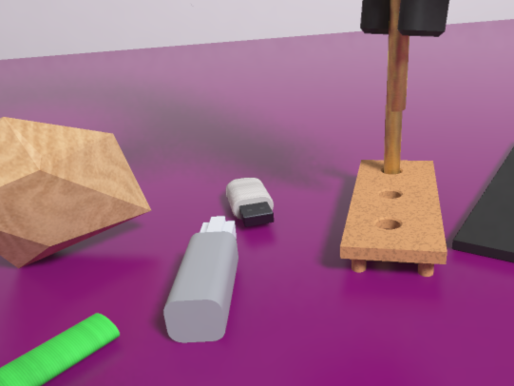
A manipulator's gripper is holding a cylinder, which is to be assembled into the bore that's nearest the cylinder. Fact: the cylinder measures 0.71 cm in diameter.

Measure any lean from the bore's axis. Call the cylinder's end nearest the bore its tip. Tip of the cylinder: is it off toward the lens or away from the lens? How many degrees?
Away from the lens, 7.7°
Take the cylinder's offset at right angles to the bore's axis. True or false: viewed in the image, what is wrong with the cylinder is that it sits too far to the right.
True
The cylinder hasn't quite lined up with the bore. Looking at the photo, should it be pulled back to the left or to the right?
It should be pulled back to the left.
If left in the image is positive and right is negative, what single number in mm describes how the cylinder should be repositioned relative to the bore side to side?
+1.0 mm
